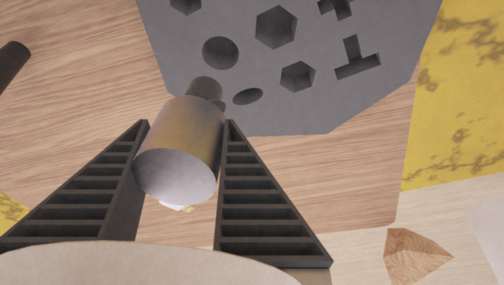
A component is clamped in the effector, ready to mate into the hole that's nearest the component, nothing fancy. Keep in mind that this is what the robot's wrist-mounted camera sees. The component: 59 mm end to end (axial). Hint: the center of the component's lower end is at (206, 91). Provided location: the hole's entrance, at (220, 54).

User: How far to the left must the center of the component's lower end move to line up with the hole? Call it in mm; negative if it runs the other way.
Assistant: -4.0

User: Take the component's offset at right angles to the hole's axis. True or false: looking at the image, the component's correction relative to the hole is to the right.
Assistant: True

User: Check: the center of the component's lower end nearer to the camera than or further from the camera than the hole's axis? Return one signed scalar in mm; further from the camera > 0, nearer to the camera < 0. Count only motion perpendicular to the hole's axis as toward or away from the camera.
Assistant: 7.6

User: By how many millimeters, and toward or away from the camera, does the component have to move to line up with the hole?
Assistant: 7.6 mm toward the camera.

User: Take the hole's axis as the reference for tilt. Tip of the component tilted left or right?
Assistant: Right

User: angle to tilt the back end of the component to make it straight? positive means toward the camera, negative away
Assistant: -5°

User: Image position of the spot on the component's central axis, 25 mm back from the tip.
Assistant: (195, 121)

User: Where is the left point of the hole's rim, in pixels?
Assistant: (201, 49)

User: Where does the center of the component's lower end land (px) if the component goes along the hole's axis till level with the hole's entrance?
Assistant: (211, 64)
